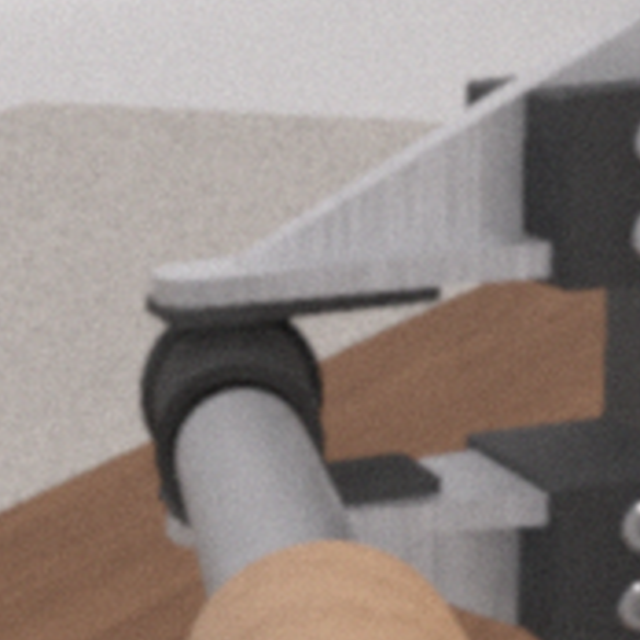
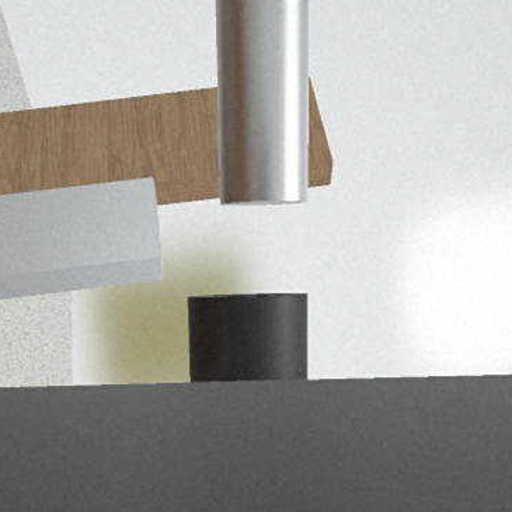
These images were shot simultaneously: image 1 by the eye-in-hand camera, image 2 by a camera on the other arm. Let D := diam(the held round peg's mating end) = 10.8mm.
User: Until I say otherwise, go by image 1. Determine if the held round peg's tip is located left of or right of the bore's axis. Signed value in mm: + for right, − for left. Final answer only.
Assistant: -0.3
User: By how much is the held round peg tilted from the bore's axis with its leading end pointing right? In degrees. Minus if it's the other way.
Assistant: -3
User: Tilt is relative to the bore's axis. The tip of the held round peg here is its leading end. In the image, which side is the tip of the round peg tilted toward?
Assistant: Left
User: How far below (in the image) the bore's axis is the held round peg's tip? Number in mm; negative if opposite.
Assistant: -2.2
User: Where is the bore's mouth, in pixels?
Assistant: [239, 449]
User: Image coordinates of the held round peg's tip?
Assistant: [242, 456]
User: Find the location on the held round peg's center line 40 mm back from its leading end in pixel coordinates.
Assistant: [298, 612]
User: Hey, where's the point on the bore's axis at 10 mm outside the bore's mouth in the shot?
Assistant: [244, 479]
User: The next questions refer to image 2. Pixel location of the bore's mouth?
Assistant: [247, 295]
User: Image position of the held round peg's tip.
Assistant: [263, 203]
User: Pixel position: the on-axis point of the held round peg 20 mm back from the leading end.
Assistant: [262, 25]
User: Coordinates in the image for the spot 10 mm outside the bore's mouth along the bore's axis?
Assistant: [245, 212]
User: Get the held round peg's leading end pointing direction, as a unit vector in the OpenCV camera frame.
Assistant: [0.03, 0.98, 0.22]
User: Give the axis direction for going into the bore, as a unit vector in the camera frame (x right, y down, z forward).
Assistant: [0.03, 0.98, 0.17]
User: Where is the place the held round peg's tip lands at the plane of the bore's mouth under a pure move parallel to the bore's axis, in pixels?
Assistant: [264, 294]
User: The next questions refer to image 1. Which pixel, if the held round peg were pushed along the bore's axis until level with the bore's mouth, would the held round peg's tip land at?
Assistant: [237, 424]
